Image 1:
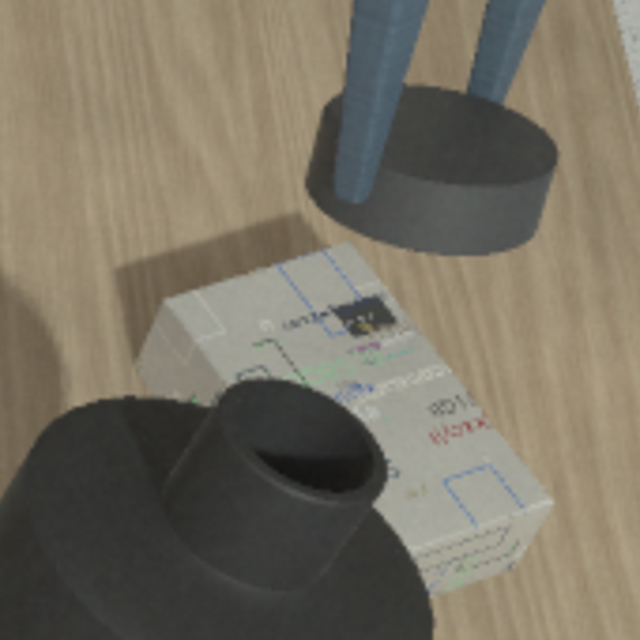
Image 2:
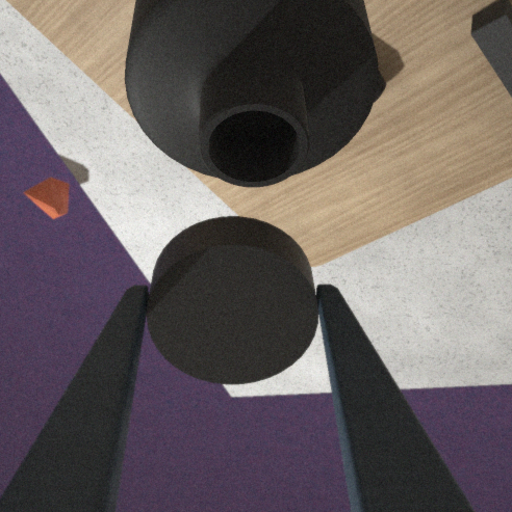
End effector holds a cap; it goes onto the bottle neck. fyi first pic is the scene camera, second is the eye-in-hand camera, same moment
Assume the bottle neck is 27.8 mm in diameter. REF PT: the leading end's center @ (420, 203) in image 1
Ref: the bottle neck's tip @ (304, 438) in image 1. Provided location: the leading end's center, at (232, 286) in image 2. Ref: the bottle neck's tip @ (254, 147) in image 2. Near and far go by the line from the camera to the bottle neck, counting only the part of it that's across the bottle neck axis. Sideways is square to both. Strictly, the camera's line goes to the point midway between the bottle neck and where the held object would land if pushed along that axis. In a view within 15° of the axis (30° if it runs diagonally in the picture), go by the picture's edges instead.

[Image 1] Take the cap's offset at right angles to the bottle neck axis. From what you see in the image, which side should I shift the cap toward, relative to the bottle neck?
The right
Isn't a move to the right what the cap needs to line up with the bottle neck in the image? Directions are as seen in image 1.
Yes
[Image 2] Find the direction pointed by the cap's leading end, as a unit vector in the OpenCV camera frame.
[-0.03, -0.52, 0.85]
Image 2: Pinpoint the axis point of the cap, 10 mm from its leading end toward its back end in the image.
(232, 315)
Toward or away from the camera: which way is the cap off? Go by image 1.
Toward the camera
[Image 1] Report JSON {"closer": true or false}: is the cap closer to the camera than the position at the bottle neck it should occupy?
{"closer": true}
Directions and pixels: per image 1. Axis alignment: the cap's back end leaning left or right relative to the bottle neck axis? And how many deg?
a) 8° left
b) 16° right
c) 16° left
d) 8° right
c
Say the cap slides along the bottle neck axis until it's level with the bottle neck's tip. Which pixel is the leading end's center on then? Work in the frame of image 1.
(266, 434)
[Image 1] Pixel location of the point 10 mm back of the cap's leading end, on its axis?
(437, 141)
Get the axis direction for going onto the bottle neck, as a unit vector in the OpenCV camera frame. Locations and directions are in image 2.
[-0.02, -0.74, 0.67]
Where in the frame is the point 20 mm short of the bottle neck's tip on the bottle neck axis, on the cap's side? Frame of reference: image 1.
(367, 346)
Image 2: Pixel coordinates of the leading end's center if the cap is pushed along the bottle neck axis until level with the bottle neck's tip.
(232, 135)
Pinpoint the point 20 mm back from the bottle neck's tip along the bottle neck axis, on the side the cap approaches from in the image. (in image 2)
(255, 203)
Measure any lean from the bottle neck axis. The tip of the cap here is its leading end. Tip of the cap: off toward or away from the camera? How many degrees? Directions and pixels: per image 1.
Toward, 4°
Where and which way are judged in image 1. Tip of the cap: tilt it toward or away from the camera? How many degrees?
Away, 4°
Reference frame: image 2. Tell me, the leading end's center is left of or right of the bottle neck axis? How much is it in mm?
left, 5 mm
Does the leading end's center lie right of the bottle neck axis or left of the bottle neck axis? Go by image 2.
left
